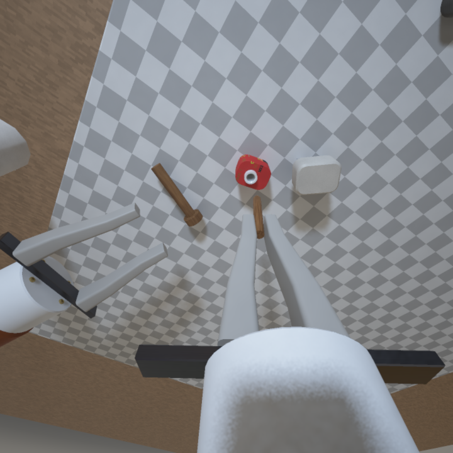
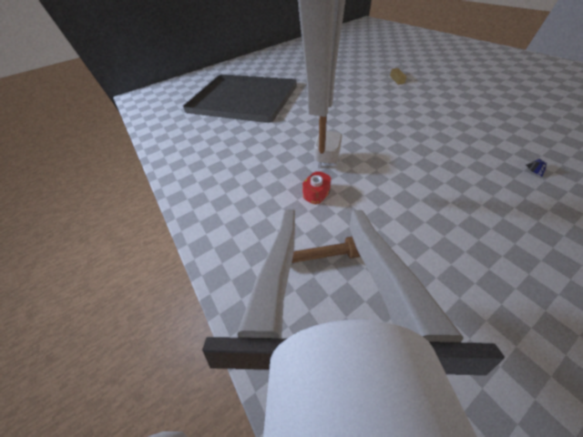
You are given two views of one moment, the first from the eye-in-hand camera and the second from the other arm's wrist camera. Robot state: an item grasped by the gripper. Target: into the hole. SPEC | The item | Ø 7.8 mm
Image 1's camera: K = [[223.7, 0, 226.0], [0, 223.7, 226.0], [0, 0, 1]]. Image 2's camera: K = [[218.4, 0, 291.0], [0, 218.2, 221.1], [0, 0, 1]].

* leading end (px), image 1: [256, 197]
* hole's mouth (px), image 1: [250, 178]
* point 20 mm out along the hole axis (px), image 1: [251, 185]
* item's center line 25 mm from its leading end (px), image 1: [257, 209]
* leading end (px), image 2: [321, 152]
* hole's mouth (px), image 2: [316, 179]
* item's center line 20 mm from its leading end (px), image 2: [322, 137]
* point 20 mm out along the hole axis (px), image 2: [316, 167]
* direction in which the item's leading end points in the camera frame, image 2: [0.09, 0.54, 0.83]
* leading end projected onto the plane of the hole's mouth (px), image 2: [320, 178]
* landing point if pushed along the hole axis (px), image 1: [254, 181]

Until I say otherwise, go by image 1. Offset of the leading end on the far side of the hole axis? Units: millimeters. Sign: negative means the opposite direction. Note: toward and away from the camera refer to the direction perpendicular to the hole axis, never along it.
5.3

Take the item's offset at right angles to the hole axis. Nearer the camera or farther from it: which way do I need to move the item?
Nearer the camera.

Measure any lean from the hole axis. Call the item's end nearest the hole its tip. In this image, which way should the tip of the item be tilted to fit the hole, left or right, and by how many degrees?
Left, 3 degrees

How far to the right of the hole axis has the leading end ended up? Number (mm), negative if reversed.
3.0

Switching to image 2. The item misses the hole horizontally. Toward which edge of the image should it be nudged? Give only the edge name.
left

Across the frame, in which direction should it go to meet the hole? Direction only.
left
